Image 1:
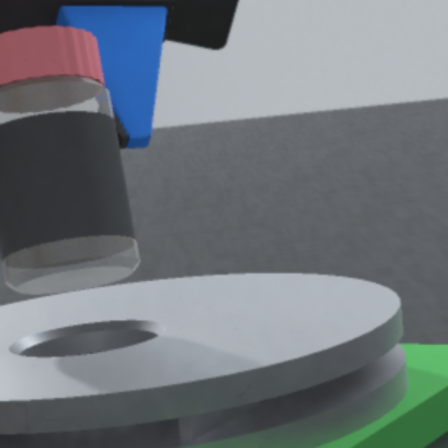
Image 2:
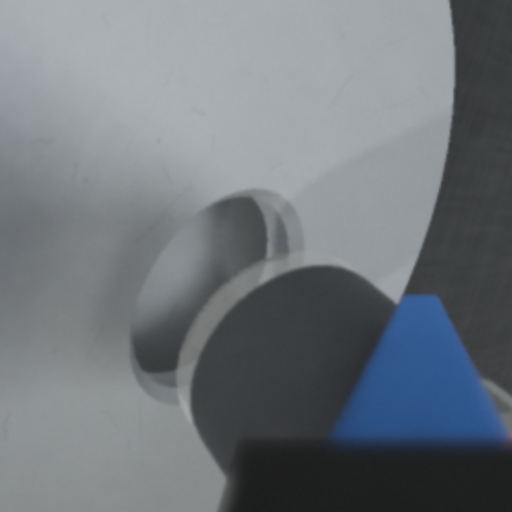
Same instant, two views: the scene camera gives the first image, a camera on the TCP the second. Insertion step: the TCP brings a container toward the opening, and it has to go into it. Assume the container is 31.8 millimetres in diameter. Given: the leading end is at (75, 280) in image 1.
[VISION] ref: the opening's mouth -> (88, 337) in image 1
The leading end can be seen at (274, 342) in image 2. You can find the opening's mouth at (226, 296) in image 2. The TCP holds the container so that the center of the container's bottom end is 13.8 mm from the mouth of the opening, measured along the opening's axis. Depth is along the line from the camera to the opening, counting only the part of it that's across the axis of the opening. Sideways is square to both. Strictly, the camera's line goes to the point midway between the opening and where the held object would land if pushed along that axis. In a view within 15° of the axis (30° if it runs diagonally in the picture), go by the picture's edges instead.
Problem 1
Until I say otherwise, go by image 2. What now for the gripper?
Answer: Swing the container's tail end 11° toward the top of the picture and 17° further from the camera, pivoting on its leading end. Shift the container 2.3 mm toward the top of the picture and 1.9 mm further from the camera. Then push it straight in.
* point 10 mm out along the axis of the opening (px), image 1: (82, 297)
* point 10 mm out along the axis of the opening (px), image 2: (270, 322)
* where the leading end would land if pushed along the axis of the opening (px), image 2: (212, 305)
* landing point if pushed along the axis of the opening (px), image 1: (82, 336)
